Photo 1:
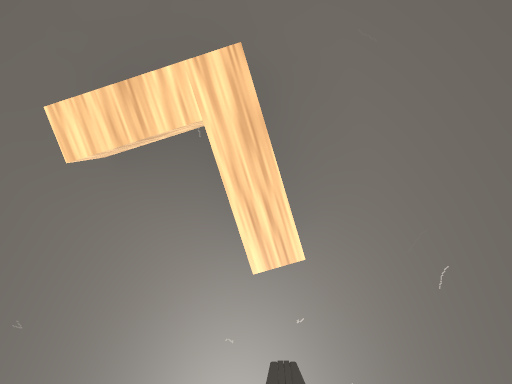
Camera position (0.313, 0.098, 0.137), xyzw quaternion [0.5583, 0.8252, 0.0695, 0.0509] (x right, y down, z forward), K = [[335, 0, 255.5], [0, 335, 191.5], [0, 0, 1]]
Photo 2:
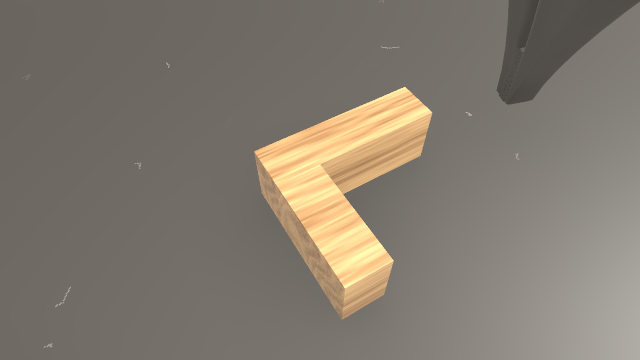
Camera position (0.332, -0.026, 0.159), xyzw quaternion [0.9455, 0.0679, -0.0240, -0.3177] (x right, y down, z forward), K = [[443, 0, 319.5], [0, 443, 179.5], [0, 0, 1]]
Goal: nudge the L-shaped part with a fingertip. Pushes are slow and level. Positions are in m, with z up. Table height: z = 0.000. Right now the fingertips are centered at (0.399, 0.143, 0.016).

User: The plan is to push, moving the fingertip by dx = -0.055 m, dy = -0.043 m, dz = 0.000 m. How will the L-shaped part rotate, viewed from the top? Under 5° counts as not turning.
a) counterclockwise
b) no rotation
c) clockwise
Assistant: b

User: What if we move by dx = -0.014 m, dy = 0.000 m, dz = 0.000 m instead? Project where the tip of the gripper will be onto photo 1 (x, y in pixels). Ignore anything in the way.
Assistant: (296, 345)
